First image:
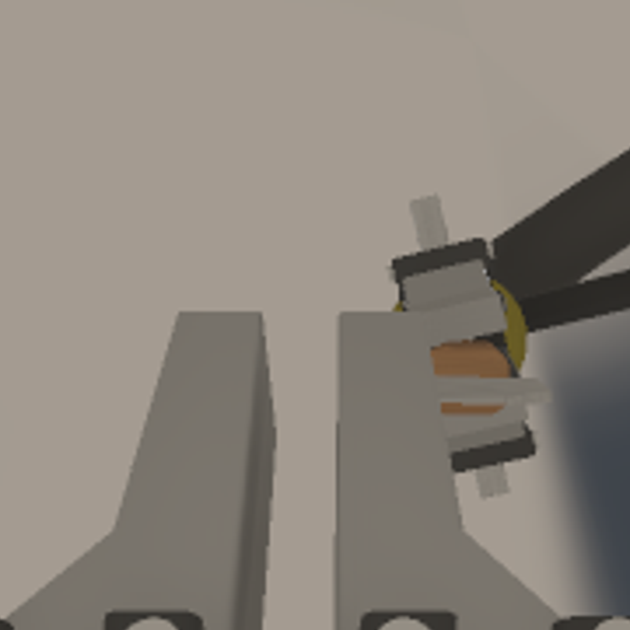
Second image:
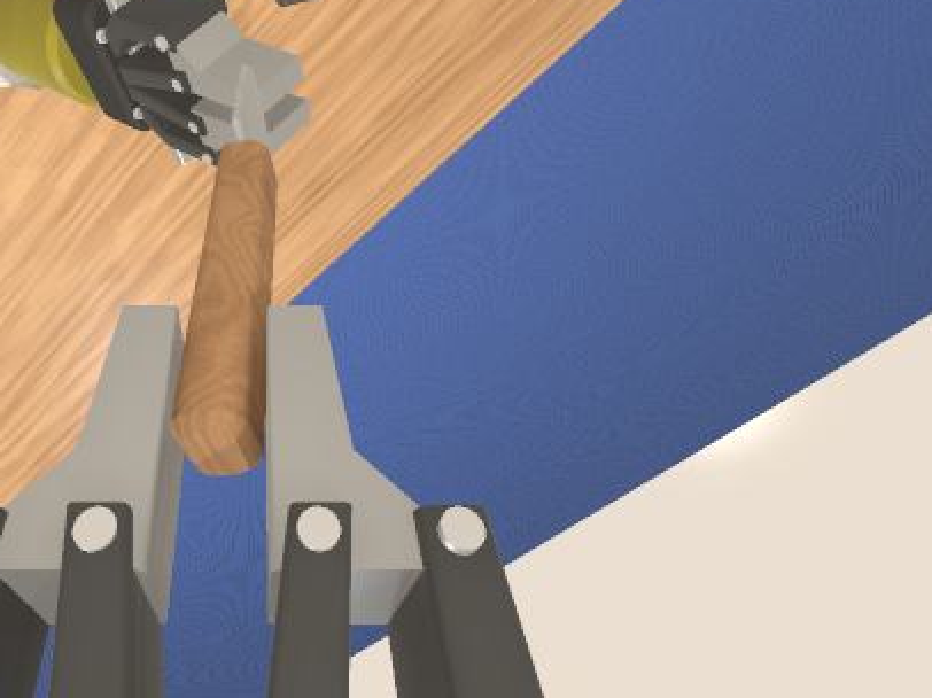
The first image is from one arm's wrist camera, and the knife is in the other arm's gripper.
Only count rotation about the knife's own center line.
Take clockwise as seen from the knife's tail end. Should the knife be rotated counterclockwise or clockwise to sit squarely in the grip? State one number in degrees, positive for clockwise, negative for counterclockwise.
14
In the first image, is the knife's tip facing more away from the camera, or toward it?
Toward
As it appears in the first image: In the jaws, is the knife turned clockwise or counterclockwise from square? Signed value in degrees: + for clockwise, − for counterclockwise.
14
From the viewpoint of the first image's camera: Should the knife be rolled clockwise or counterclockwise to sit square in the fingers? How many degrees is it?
Counterclockwise, 14 deg
